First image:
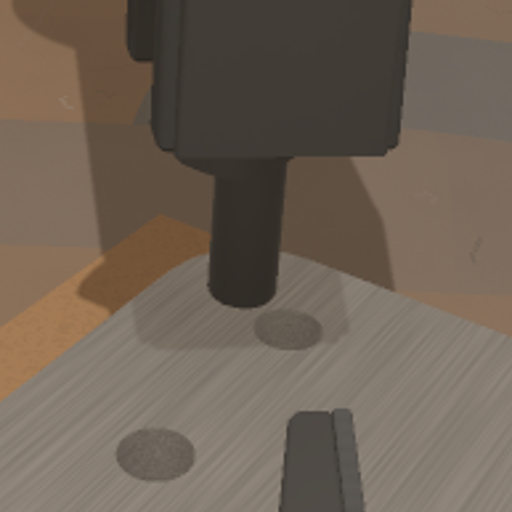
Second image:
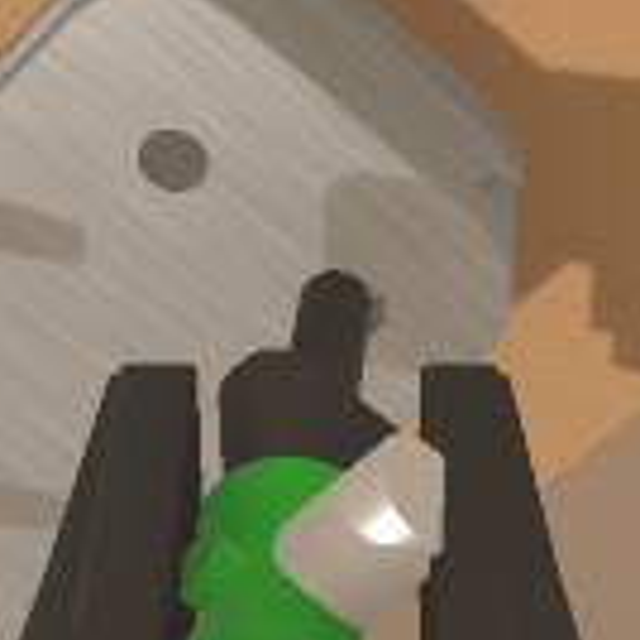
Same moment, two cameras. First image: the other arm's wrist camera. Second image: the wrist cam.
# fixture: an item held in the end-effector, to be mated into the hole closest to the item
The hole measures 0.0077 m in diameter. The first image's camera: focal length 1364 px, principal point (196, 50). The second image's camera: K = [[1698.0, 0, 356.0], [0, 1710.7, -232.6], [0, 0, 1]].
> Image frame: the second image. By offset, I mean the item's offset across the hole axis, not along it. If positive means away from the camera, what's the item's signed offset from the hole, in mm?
-5.4 mm
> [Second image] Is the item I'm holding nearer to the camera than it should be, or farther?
It's nearer than it should be.
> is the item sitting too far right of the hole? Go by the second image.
no
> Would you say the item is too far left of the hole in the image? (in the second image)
Yes
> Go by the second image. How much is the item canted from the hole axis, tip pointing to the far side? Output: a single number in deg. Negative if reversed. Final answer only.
-1
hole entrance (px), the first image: (288, 329)
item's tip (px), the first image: (241, 290)
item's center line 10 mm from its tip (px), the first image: (247, 209)
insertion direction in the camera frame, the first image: [-0.04, 0.91, 0.41]
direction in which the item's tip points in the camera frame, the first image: [-0.05, 0.92, 0.39]
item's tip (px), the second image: (336, 299)
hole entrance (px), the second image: (351, 308)
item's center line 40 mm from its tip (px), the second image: (282, 618)
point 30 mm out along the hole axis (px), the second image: (310, 518)
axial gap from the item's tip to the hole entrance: 6.0 mm
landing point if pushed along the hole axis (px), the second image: (343, 263)
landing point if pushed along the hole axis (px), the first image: (238, 336)
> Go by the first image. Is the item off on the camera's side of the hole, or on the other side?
the camera's side
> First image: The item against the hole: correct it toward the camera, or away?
away
